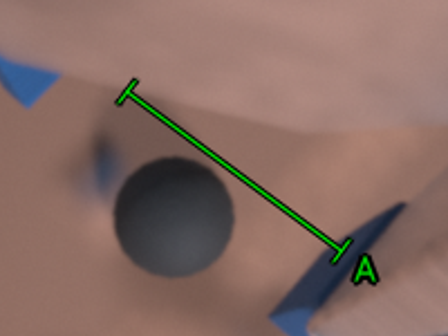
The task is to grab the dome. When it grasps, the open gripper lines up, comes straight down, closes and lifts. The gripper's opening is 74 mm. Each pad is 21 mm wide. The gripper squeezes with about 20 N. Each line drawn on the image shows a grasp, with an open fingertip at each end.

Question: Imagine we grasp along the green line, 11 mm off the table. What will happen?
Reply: It slips out as the fingers close.
